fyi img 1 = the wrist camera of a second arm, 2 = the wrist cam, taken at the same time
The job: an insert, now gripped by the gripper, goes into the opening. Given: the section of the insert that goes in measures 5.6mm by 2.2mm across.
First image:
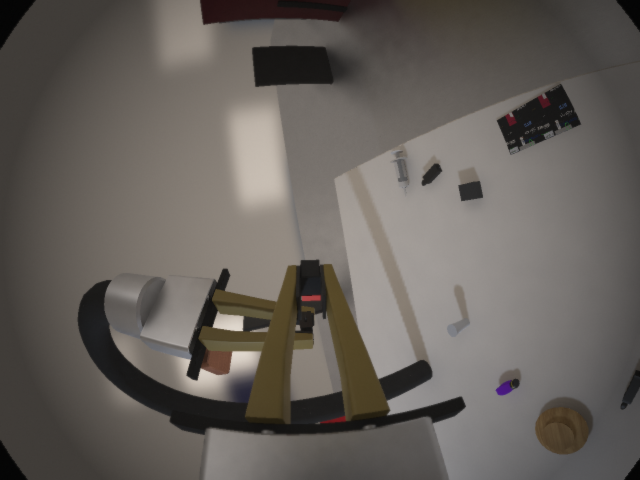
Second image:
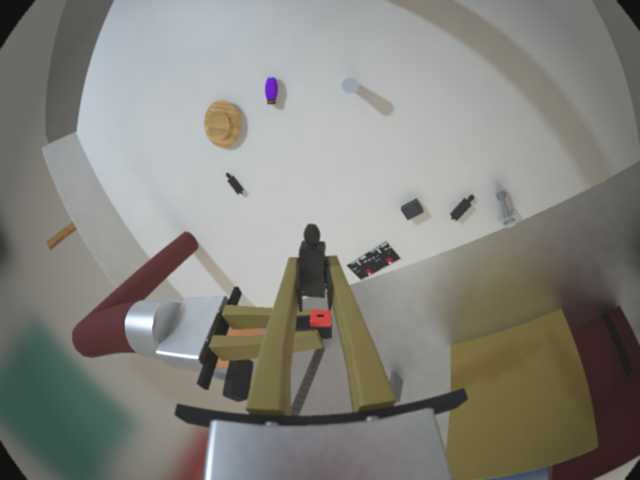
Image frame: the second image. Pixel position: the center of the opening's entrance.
(320, 315)
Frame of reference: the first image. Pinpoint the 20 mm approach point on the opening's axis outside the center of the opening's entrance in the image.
(311, 308)
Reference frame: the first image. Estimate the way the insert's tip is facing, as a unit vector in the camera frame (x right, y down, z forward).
[0.01, -0.74, -0.67]
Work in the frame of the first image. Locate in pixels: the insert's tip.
(305, 316)
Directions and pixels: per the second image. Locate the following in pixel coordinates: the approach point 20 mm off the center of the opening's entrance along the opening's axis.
(318, 298)
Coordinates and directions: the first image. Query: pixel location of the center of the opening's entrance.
(310, 292)
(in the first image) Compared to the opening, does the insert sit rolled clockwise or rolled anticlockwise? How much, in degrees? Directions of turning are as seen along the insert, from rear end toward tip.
Can't tell exactly from this view: somewhere between 9 degrees clockwise and 23 degrees anticlockwise. I'd look again from closer, or from another side.
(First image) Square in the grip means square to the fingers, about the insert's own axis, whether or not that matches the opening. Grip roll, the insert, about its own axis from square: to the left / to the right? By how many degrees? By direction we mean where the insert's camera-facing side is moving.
Hard to tell from this view: somewhere between 8 degrees left and 25 degrees right. I'd look again from closer, or from another side.
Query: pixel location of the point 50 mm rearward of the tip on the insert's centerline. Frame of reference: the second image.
(311, 232)
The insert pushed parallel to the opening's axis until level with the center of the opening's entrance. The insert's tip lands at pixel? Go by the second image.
(317, 321)
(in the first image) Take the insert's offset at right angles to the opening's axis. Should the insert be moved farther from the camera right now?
Yes
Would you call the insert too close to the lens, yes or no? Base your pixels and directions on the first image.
Yes
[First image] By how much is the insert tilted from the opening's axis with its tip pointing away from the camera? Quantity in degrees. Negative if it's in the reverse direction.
-3
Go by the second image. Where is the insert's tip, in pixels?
(314, 296)
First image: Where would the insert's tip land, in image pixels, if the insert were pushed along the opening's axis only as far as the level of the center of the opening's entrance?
(303, 294)
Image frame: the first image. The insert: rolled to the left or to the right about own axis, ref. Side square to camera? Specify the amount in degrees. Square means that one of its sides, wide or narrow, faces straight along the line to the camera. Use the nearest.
Hard to tell from this view: probably between 29 degrees left and 9 degrees right. A closer look or another angle would help.
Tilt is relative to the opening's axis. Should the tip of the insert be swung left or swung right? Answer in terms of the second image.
It should be swung right.
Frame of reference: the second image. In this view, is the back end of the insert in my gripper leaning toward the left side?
No
